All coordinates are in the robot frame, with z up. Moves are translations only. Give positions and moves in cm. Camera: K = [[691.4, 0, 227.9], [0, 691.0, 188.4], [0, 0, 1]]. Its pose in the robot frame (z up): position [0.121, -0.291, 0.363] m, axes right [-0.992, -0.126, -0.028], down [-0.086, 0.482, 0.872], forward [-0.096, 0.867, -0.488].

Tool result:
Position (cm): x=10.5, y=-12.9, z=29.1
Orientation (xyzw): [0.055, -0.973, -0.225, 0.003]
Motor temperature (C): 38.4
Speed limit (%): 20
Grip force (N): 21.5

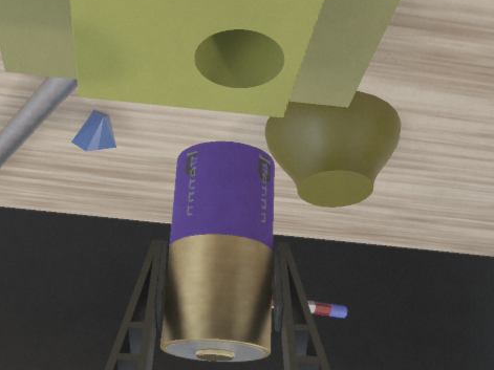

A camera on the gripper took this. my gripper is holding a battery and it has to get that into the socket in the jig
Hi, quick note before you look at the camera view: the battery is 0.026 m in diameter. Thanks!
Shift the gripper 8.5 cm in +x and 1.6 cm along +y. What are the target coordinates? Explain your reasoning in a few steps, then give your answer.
Now at x=10.5, y=-12.9, z=29.1
Move by x=8.5, y=1.6, z=0.0
x: 10.5 + 8.5 = 19.0
y: -12.9 + 1.6 = -11.3
z: 29.1 + 0.0 = 29.1
Final answer: x=19.0, y=-11.3, z=29.1
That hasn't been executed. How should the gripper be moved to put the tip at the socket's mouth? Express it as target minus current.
x=-0.3, y=0.1, z=-3.7
